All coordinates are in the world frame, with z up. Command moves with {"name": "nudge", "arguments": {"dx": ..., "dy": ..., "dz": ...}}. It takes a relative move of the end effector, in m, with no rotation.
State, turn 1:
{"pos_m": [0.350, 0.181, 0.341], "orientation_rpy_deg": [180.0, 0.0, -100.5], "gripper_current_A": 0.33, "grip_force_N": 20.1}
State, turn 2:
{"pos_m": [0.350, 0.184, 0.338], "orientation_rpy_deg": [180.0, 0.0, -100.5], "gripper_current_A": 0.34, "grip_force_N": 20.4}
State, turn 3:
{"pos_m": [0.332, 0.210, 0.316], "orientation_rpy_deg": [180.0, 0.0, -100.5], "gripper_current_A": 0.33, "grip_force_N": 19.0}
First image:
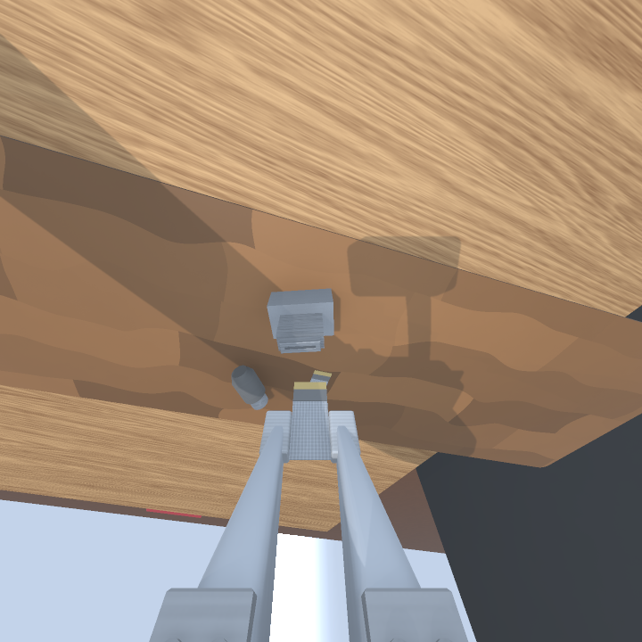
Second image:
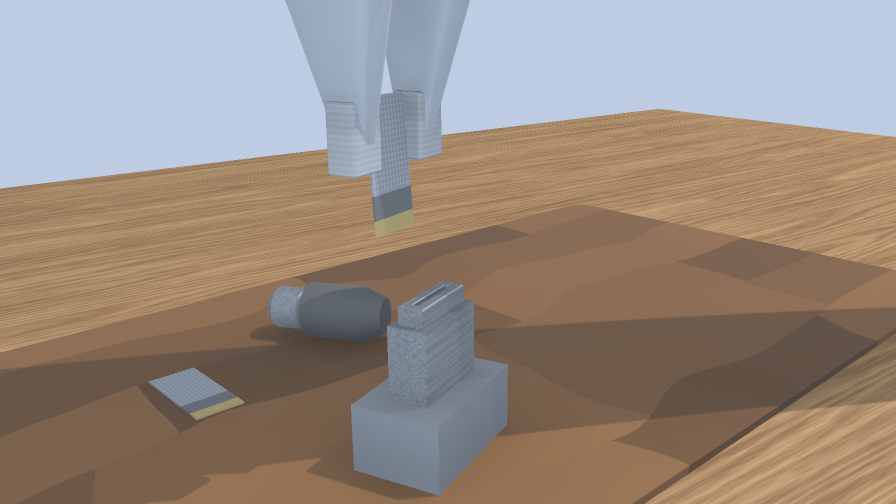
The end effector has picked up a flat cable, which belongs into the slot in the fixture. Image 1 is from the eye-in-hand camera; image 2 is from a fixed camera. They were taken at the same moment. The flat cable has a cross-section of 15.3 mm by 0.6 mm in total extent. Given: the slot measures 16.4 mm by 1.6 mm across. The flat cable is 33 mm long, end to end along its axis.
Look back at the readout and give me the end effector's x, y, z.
[0.332, 0.210, 0.316]
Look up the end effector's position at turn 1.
[0.350, 0.181, 0.341]
